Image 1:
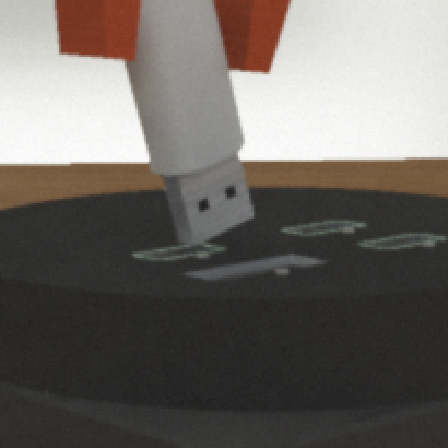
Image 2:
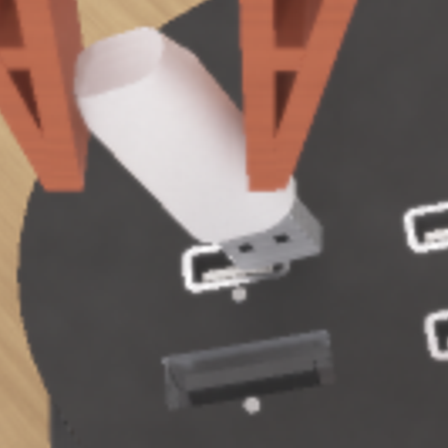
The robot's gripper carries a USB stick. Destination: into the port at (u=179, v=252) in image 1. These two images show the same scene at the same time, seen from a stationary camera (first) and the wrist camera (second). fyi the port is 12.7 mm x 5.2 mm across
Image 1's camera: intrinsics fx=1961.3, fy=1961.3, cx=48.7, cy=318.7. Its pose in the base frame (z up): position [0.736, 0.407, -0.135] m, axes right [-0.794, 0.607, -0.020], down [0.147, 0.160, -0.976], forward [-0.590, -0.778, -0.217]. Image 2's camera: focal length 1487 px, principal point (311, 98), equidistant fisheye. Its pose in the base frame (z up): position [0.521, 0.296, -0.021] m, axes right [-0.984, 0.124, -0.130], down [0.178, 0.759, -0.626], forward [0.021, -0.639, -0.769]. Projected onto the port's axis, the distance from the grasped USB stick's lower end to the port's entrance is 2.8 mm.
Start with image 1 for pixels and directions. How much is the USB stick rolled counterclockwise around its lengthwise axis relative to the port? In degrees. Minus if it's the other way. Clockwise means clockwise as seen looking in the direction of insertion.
-7

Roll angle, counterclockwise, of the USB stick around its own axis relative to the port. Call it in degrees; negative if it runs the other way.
-7

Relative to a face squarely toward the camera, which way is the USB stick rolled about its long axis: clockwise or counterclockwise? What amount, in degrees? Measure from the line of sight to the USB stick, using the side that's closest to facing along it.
32° counterclockwise

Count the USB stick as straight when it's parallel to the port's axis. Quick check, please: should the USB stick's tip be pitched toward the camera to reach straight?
Yes

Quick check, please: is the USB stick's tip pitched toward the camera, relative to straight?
No

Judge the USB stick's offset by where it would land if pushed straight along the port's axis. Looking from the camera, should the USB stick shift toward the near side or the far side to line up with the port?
Near side

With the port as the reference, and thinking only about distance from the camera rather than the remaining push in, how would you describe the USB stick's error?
Further from the camera than the target

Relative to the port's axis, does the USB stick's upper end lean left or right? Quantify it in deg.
13° left

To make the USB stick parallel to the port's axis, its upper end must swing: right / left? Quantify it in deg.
13° right
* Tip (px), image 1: (216, 229)
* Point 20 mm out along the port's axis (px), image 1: (178, 123)
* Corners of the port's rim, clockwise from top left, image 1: (137, 255), (198, 244), (221, 249), (159, 259)
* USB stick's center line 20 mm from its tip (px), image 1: (187, 110)
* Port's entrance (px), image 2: (235, 262)
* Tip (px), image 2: (282, 249)
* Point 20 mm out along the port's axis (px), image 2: (209, 178)
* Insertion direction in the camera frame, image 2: [0.13, 0.63, 0.77]
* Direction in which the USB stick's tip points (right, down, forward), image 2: [0.41, 0.55, 0.73]
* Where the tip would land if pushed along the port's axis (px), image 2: (285, 260)
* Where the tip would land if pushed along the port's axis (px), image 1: (216, 247)

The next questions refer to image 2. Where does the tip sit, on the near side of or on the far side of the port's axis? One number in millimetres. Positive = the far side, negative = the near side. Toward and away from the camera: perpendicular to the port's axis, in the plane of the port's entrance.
-2.0
